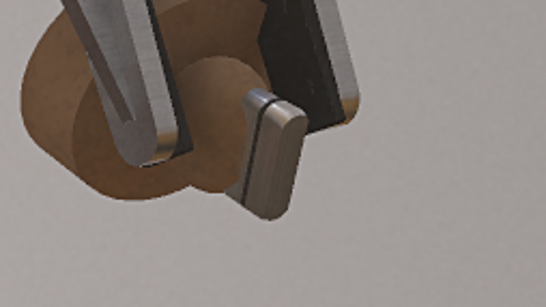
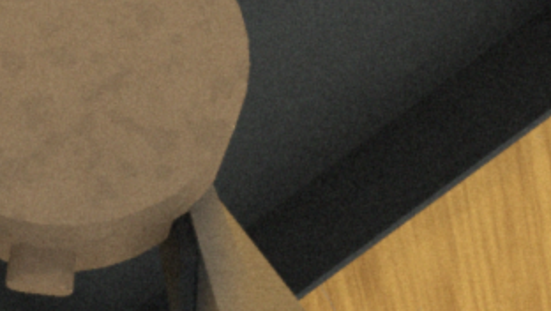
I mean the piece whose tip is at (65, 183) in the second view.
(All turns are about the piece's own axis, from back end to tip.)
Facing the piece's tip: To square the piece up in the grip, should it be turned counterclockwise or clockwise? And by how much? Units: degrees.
clockwise, 7°
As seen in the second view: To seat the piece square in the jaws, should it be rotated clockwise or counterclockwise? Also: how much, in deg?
counterclockwise, 7°
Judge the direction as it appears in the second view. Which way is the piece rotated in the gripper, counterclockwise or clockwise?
clockwise
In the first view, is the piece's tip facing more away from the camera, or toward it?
toward
